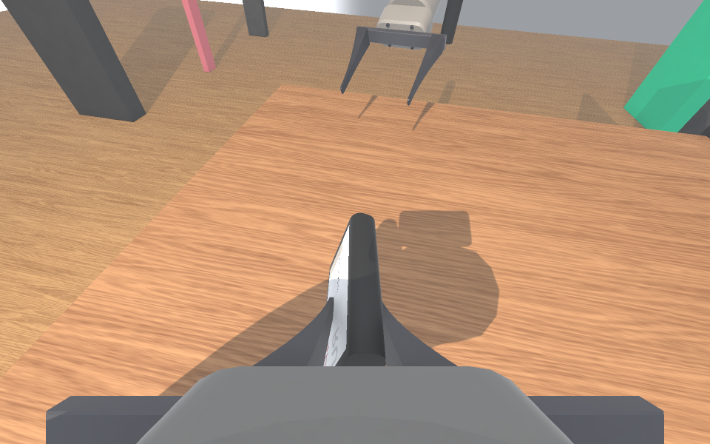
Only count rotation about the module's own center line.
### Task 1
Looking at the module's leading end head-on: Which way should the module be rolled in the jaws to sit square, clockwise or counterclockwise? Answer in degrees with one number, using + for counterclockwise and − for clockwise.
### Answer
-19
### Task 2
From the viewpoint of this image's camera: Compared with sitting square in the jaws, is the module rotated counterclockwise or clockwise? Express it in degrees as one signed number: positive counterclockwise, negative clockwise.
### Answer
-19
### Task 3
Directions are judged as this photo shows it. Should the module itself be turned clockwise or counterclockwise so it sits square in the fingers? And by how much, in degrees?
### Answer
Counterclockwise, 19°
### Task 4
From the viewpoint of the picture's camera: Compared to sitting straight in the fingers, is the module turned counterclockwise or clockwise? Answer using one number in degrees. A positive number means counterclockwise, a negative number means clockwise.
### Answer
-19
